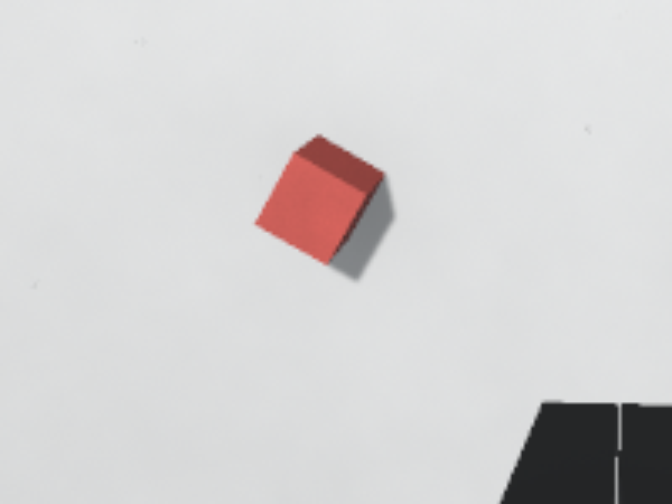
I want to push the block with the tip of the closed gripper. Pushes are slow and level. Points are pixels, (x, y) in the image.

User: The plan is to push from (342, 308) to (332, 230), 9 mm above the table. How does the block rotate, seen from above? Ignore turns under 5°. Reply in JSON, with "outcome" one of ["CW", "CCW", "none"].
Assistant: {"outcome": "CCW"}
